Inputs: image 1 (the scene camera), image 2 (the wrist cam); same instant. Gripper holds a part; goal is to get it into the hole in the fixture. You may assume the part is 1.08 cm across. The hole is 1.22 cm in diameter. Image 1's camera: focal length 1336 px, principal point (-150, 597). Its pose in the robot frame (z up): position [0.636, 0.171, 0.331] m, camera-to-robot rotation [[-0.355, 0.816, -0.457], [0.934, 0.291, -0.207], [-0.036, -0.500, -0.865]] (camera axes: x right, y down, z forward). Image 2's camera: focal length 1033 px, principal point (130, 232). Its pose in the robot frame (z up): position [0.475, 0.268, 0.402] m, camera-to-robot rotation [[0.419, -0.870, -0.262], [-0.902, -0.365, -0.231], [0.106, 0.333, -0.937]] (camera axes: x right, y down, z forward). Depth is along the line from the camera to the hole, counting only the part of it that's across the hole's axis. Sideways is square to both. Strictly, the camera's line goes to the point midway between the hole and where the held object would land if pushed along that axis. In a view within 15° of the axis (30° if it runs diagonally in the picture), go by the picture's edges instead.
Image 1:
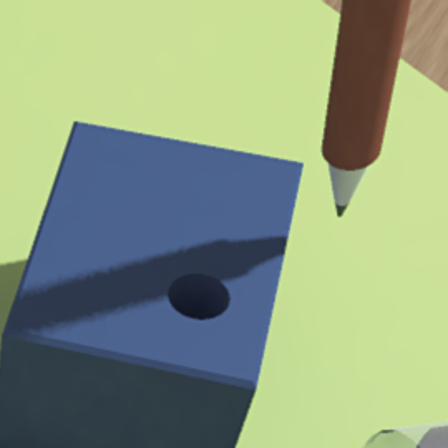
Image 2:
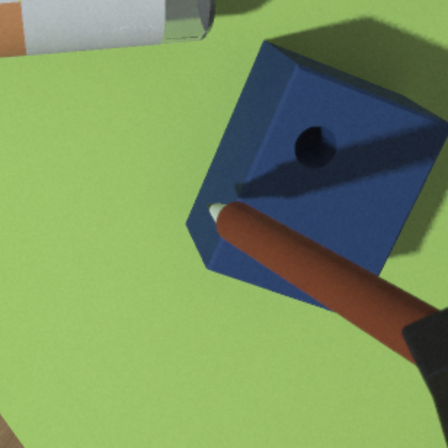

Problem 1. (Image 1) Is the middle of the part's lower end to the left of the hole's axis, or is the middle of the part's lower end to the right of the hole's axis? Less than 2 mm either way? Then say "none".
Right
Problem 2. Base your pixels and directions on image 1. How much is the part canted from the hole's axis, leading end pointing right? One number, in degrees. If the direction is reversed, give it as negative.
7
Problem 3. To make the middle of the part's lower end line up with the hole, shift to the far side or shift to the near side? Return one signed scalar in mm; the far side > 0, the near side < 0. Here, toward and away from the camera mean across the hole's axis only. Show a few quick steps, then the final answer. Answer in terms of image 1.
Image 1: leading end at (339, 215), hole at (198, 296)
Image 2: leading end at (208, 205), hole at (315, 147)
Let g be the gap along the axis, d the offset away from image 1's camera, and s the offset to the right in image 1
s ≈ 21.2 mm
In image 1 it looks 21.2 mm out along the axis: 0.69 g + 0.72 d - 0.04 s = 21.2
In image 2 it looks 31.6 mm across the axis (down is positive): 0.96 d + 0.29 s = 31.6
Solving: g = 4.3 mm, d = 26.5 mm
Answer: -26.5
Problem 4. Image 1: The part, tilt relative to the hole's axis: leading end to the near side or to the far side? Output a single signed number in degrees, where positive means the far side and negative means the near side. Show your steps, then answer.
If it were straight, the part would be seen about 48° from end-on
It's seen about 39° from end-on
Its tail end leans 48 - 39 = 9° to the near side, so its leading end points to the far side
Answer: 9
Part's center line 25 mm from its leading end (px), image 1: (354, 126)
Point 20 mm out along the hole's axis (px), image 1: (219, 221)
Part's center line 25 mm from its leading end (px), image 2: (244, 226)
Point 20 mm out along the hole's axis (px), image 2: (336, 167)
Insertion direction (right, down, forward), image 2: [-0.11, -0.33, 0.94]
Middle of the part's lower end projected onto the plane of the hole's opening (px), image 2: (206, 201)
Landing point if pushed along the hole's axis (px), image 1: (333, 230)
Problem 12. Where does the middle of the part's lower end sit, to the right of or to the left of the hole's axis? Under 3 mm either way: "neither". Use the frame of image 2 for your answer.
Left
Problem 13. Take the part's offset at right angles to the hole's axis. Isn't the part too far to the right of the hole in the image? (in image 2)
No
